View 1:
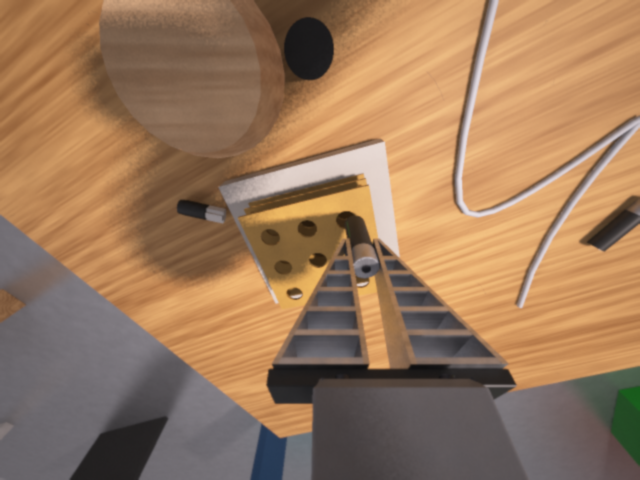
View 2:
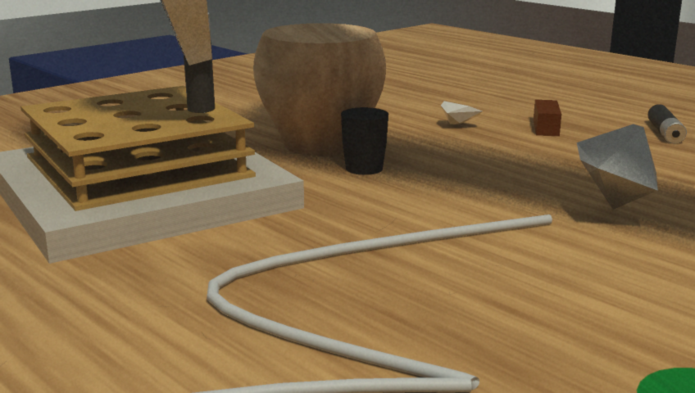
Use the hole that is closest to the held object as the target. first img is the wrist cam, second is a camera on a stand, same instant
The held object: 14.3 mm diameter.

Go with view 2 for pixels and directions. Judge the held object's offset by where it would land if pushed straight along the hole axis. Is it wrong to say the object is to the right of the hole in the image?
No
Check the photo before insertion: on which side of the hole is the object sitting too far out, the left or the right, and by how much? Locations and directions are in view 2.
The right, 0.9 mm
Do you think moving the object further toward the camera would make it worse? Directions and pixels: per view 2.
Yes
